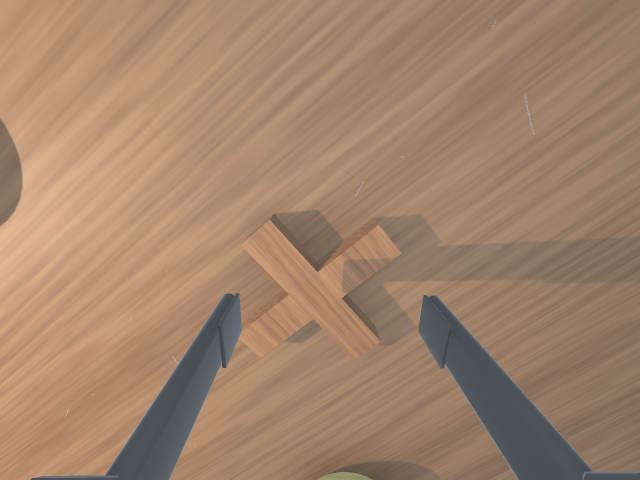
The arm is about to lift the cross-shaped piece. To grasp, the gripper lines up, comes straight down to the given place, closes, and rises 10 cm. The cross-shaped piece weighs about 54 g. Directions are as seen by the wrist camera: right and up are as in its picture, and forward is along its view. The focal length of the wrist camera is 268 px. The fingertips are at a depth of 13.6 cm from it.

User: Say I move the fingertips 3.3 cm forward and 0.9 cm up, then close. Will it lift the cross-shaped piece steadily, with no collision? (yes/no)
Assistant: no

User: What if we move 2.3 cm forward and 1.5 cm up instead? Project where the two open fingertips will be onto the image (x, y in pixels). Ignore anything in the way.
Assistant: (252, 275) and (405, 277)

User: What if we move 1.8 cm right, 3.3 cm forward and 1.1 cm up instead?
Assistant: (284, 280) and (428, 282)

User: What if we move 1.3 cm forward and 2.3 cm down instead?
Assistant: (248, 347) and (411, 348)

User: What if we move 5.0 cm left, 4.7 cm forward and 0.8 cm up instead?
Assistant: (187, 281) and (322, 283)

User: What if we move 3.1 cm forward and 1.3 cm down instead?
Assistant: (255, 320) and (402, 321)

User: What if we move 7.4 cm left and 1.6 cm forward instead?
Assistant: (117, 304) and (280, 305)

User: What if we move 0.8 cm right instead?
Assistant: (257, 311) and (436, 313)

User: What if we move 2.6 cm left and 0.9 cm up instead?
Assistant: (189, 294) and (369, 296)
